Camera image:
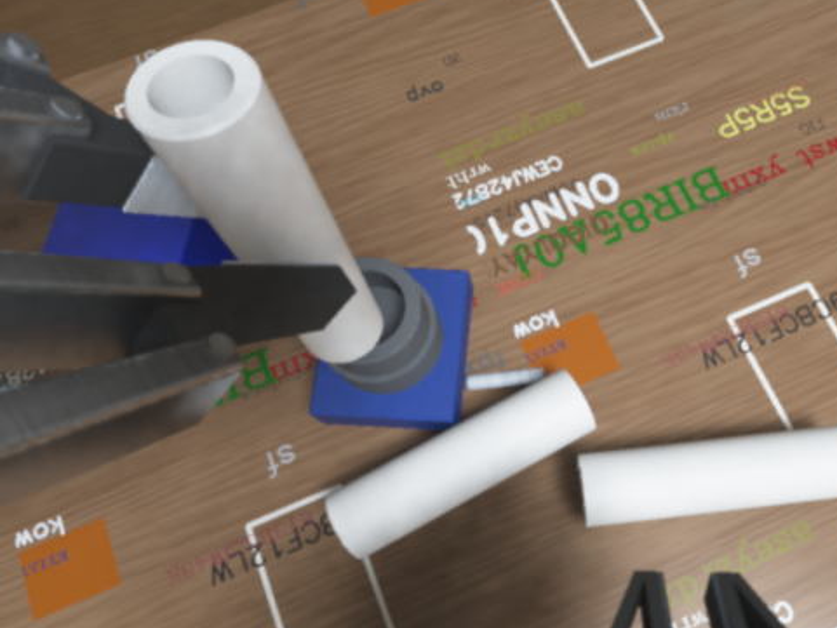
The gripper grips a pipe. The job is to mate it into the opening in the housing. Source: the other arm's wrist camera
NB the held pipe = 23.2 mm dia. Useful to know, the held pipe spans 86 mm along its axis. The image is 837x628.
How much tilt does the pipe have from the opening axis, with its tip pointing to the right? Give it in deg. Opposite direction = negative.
0
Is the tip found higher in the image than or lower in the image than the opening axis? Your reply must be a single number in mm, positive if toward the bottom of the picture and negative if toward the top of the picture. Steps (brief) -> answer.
Tip at (343, 327), opening at (363, 308)
Gap along the axis ≈ 2.7 mm
Pushed straight in, it lands at (345, 330)
Its miss has a component of 21.8 px toward the bottom of the picture
Scale that way ≈ 3.16 px/mm
Offset = 21.8 / 3.16 = 6.9 mm
Final answer: 6.9
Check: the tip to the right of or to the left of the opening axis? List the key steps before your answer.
Tip at (343, 327), opening at (363, 308)
Gap along the axis ≈ 2.7 mm
Pushed straight in, it lands at (345, 330)
Its miss has a component of 15.7 px to the left
Scale that way ≈ 3.36 px/mm
Offset = 15.7 / 3.36 = 4.7 mm
Final answer: Left
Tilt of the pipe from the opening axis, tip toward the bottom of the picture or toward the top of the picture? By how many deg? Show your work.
Tip at (343, 327)
50 mm back along its center line: (274, 218)
If it were straight, that would be at (269, 244)
The difference has a component of 26.7 px toward the top of the picture
At about 4.11 px/mm, that's 26.7 / 4.11 = 6.5 mm
Its top leans asin(6.5 / 50) = 7° that way, so its tip points toward the bottom of the picture
Final answer: Down, 7 deg
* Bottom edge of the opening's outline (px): (360, 348)
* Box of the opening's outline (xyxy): [321, 270, 405, 348]
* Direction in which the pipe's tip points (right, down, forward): [0.01, 0.39, 0.92]
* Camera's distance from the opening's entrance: 20.8 cm
